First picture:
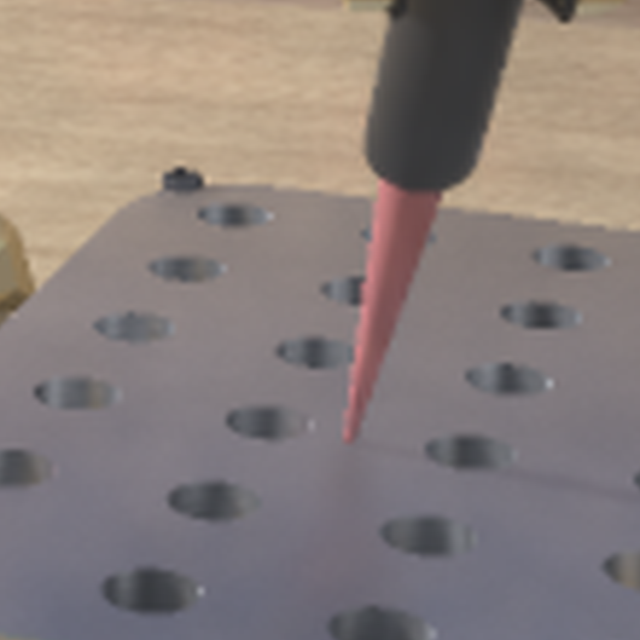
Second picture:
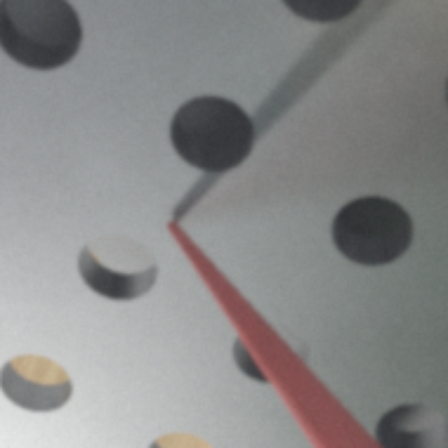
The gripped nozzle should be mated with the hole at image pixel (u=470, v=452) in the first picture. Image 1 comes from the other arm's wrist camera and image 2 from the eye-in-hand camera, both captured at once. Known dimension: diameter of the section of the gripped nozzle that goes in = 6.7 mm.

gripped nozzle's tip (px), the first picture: [349, 438]
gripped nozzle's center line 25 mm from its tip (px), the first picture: [382, 306]
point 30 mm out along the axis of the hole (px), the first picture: [508, 182]
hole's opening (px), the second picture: [212, 134]
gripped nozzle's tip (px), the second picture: [171, 224]
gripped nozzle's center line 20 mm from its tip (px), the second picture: [252, 327]
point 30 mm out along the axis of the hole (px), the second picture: [182, 280]
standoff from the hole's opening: 0.5 mm
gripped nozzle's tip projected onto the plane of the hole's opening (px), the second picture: [172, 222]
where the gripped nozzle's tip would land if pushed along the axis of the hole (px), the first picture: [349, 442]

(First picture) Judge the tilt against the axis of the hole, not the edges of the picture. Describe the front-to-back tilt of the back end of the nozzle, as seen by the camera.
Leaning toward the camera

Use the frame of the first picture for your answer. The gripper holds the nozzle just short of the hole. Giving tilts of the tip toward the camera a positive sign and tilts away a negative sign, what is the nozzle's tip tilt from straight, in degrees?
-34.8°

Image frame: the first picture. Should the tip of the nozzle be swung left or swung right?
It should be swung right.

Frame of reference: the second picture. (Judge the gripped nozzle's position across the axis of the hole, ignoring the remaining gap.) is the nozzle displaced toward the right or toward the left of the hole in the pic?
toward the left

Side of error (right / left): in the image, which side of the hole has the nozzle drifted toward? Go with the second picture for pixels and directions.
Left

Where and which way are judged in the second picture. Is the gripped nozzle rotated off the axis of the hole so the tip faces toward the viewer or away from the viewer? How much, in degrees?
1.7 degrees toward

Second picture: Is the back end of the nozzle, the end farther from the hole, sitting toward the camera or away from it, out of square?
Away from it
